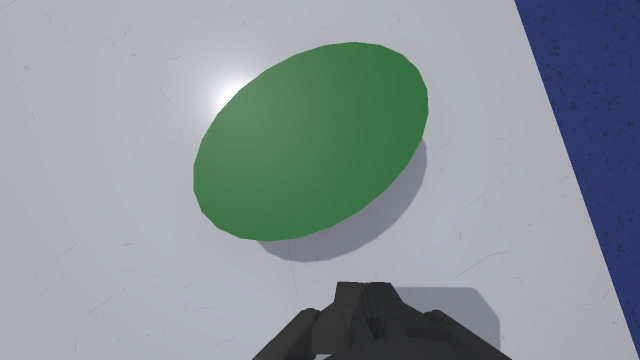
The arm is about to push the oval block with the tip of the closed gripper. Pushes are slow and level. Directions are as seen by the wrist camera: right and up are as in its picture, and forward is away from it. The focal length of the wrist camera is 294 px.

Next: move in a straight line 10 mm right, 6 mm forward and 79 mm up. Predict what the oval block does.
It slides, and turns counterclockwise by about 20° (seen from above).

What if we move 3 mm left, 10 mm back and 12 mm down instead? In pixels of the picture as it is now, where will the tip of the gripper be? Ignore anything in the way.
[358, 333]
